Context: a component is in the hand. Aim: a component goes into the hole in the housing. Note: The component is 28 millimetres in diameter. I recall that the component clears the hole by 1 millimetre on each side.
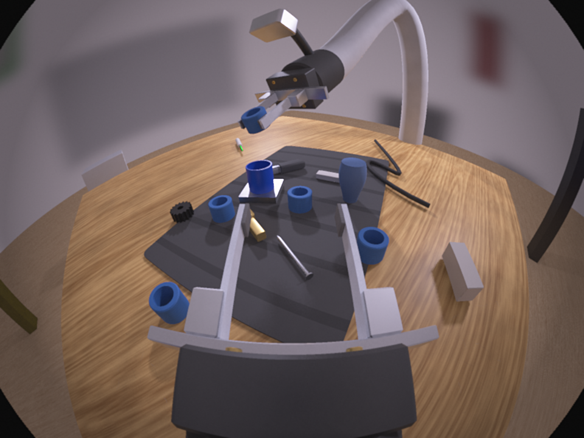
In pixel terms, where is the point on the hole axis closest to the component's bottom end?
[253, 126]

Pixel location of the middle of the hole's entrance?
[258, 164]

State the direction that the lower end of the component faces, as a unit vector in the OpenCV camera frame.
[0.31, 0.57, 0.76]

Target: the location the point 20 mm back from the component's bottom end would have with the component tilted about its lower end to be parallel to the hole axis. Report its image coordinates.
[257, 109]

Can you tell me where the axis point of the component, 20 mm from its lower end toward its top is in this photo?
[252, 112]

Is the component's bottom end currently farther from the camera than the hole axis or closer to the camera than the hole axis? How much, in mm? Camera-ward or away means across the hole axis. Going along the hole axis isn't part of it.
Unclear from this view: probably between 8.0 mm closer and 7.0 mm farther. A closer look or another angle would help.

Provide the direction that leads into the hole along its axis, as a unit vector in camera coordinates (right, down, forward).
[0.05, 0.79, 0.61]

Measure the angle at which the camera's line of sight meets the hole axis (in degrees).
68°

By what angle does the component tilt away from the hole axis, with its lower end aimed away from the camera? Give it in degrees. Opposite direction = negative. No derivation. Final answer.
13

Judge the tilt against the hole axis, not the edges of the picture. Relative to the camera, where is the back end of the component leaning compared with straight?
Toward the camera

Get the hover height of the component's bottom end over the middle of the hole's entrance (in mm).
48.3 mm

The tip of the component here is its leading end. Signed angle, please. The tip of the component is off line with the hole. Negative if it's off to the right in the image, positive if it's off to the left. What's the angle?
-17°

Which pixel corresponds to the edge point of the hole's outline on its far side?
[258, 160]

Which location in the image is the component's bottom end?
[259, 127]

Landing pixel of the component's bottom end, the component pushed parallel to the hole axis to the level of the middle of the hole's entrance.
[264, 165]
